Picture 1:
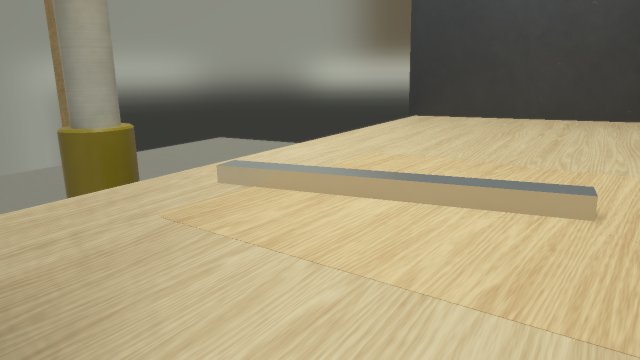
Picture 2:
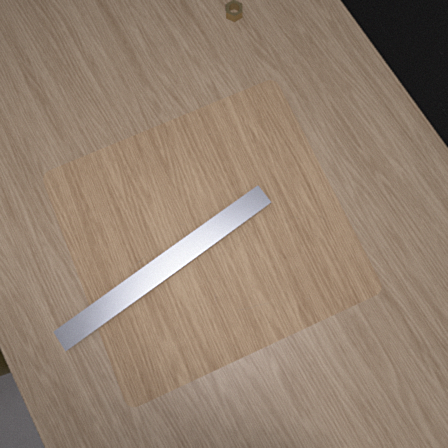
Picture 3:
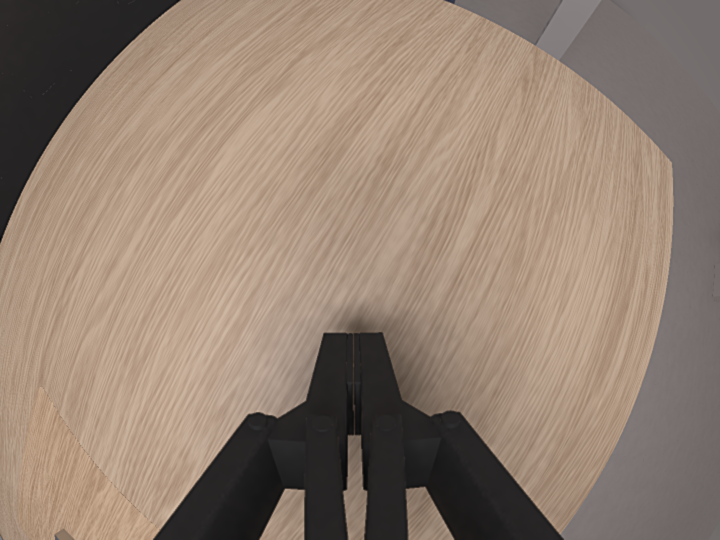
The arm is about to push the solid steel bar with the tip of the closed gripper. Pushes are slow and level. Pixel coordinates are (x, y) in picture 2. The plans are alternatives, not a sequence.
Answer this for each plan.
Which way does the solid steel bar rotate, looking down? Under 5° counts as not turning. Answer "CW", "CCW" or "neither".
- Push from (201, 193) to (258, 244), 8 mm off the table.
CW
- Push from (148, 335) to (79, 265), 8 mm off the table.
CW
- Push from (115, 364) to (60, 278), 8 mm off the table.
CW
